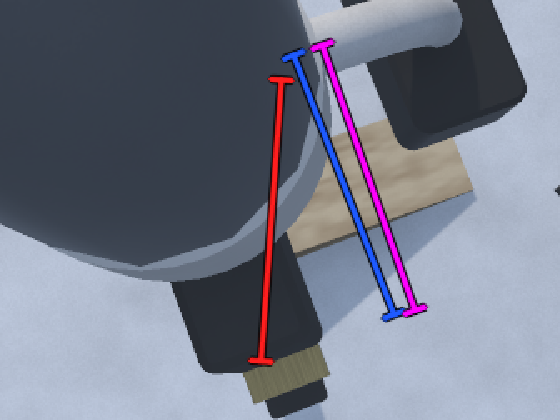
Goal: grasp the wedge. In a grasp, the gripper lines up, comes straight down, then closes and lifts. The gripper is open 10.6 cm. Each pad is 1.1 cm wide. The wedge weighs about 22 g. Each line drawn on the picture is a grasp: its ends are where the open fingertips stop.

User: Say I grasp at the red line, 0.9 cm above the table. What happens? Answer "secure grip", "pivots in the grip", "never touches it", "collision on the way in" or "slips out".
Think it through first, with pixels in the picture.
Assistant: Open fingertips: [261, 361] and [281, 79]
Way in: clear.
The fingers overlap it by 1.5 cm from their tips.
They meet a corner or a slope.
That's too steep for friction to hold.
Answer: slips out
